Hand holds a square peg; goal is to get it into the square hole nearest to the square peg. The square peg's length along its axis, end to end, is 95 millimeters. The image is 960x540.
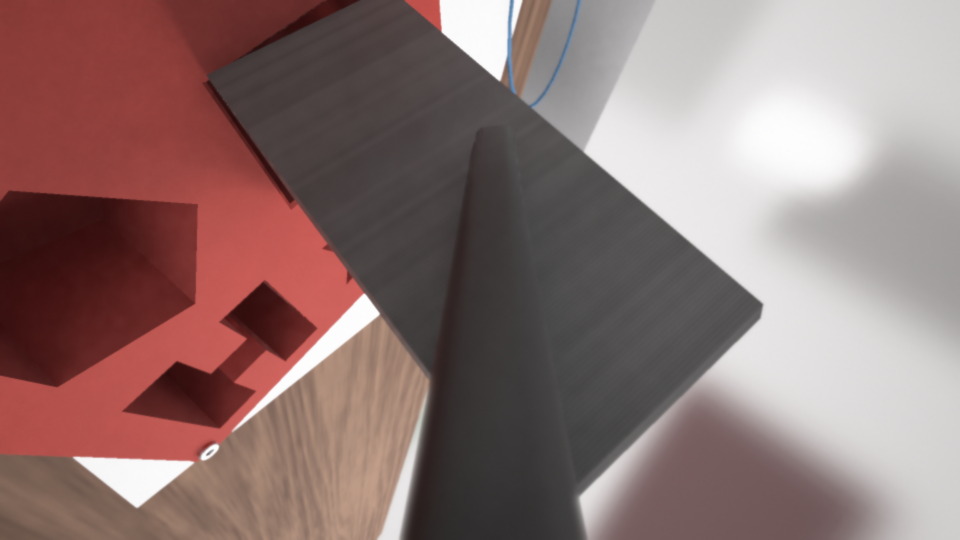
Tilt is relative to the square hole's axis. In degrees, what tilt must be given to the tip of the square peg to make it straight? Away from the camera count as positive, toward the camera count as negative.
-8°
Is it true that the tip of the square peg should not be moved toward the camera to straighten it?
No
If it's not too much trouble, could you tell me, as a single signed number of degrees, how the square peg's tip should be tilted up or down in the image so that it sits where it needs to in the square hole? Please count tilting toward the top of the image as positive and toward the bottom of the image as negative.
-11°
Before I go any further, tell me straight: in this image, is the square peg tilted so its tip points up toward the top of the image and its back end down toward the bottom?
Yes
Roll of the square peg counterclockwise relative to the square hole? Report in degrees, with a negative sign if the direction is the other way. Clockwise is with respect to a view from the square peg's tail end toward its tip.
1
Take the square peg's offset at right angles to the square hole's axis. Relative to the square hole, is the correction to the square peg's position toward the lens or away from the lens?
Away from the lens
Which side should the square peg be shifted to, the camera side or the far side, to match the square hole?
The far side, 3.0 mm.
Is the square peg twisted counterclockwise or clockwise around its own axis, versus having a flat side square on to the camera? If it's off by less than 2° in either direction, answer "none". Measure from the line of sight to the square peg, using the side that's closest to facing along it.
Clockwise
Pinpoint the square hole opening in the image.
(323, 105)
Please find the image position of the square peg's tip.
(333, 104)
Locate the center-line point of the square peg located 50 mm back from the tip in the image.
(459, 244)
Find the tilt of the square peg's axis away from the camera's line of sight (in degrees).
42°
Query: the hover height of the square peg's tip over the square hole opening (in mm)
5.2 mm
